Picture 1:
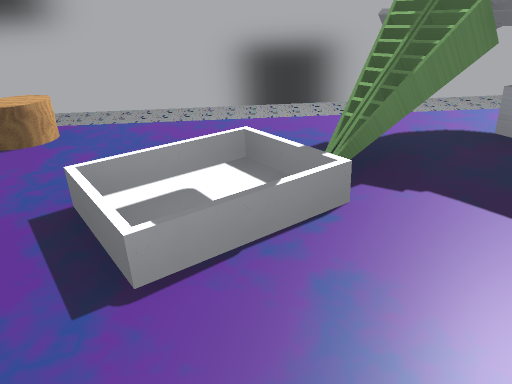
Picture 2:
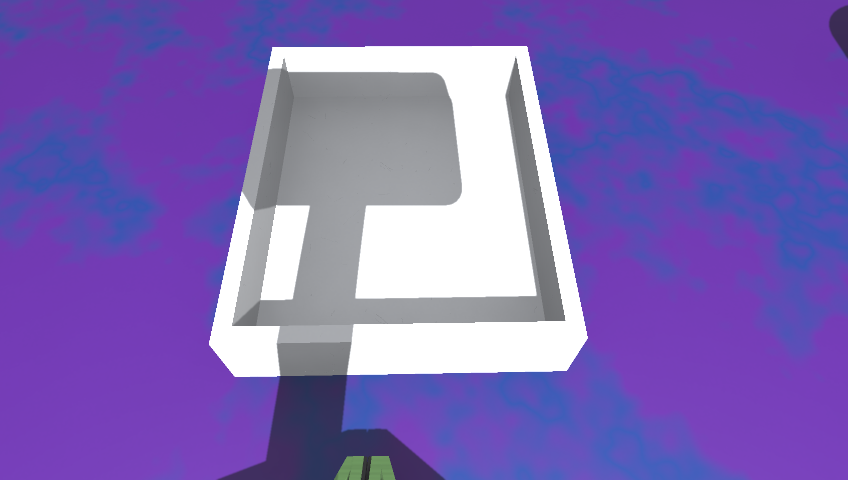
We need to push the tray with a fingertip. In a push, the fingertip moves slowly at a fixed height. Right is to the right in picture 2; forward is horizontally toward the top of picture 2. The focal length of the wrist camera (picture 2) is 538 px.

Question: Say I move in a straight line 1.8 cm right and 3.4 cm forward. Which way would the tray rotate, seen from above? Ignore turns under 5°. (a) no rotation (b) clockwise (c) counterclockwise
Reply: c
